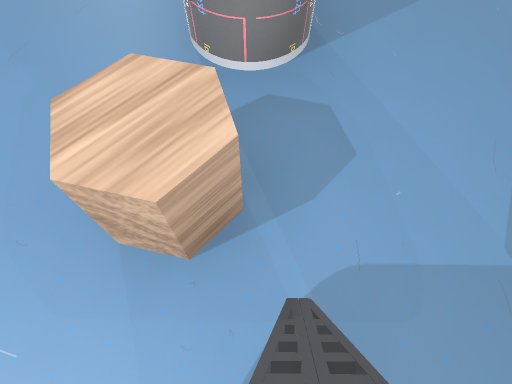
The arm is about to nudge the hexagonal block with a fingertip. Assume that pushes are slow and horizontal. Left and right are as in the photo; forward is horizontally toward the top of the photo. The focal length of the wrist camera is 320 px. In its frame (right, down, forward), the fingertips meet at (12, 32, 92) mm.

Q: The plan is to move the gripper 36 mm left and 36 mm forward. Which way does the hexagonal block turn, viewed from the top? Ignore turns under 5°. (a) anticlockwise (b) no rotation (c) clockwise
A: b

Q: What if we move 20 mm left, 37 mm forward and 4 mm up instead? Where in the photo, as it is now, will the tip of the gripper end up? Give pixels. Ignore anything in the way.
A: (232, 185)

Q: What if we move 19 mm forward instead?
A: (294, 241)

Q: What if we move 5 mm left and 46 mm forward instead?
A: (276, 169)

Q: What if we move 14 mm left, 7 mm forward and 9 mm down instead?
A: (250, 285)
